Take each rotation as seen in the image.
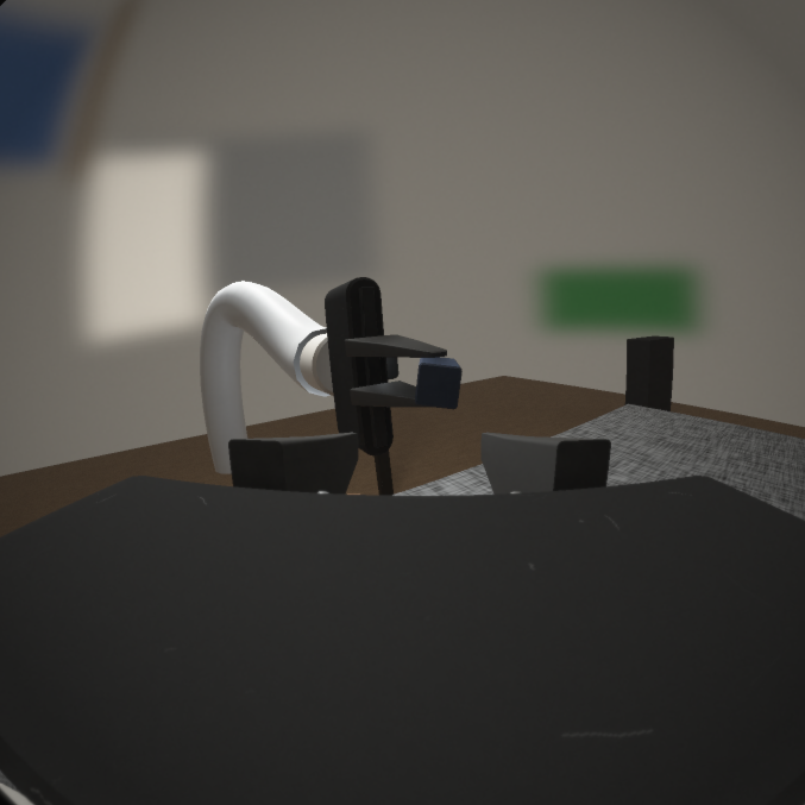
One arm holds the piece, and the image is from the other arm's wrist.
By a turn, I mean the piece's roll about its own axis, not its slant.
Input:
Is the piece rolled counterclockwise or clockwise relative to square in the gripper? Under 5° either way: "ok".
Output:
clockwise
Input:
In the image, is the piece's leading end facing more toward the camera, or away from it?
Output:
toward
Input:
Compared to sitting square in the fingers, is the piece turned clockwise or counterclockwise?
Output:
clockwise
